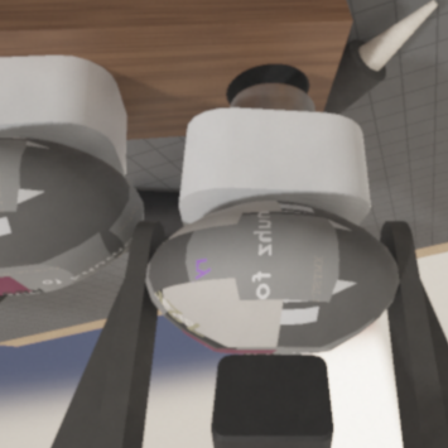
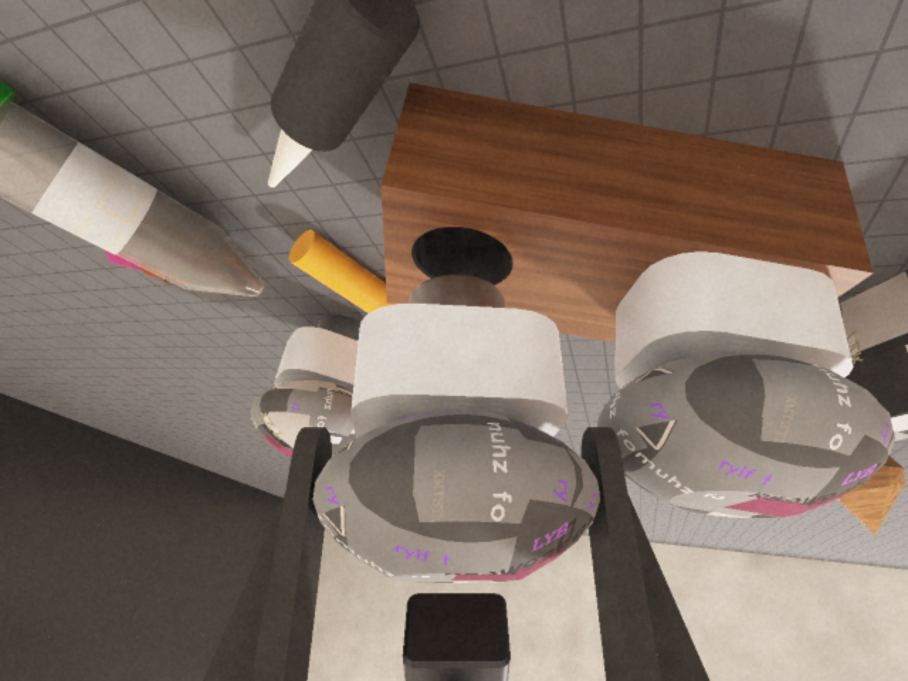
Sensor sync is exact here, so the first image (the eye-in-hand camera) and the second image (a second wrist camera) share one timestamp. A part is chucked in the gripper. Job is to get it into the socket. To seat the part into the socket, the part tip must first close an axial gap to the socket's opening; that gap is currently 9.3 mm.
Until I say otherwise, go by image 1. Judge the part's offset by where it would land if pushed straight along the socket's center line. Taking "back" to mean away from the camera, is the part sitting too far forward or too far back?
too far forward

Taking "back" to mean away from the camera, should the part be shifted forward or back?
back

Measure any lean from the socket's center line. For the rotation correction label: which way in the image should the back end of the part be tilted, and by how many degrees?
Right, 8°
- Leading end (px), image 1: x=272, y=107
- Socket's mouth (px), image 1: x=268, y=92
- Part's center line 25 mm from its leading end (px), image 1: x=272, y=187
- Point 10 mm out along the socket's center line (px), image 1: x=272, y=118
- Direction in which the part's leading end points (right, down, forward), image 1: [0.00, -0.88, 0.48]
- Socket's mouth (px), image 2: x=461, y=260
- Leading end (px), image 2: x=456, y=301
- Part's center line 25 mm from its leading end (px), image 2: x=456, y=392
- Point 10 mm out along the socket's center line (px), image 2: x=456, y=293
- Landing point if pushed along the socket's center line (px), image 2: x=461, y=271
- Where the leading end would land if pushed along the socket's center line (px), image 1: x=268, y=82

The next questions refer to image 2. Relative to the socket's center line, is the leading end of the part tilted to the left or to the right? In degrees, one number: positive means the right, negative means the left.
-8
